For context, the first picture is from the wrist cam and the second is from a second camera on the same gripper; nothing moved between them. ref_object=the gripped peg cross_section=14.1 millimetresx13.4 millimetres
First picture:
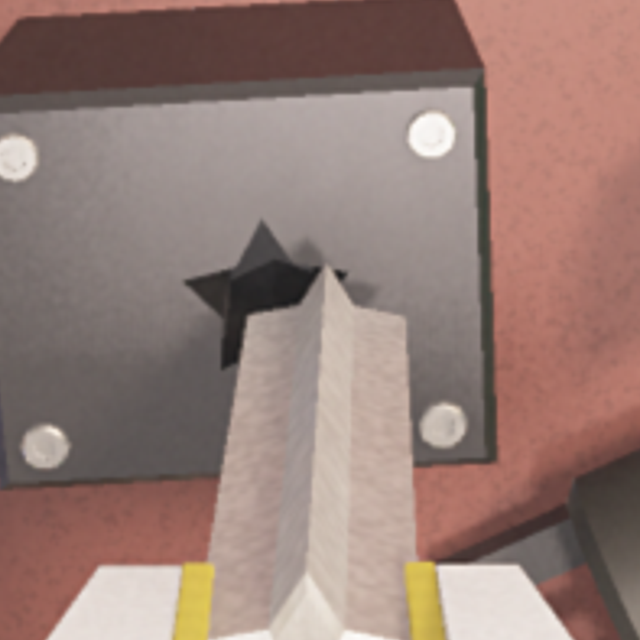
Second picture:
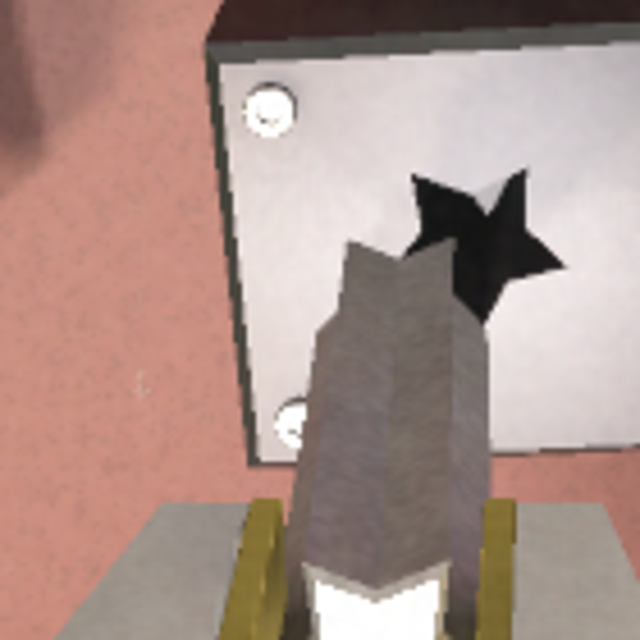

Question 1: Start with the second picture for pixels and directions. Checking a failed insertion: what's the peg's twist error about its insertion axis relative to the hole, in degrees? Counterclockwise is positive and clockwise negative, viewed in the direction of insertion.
-3°
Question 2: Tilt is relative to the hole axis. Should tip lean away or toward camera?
toward
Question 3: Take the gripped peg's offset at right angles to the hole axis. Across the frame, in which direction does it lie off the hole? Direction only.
left
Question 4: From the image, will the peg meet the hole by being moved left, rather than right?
No
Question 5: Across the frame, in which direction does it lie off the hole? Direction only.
left
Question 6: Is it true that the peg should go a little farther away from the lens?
No
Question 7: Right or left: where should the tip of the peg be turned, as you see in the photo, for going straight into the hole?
right
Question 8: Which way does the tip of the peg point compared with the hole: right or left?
Left
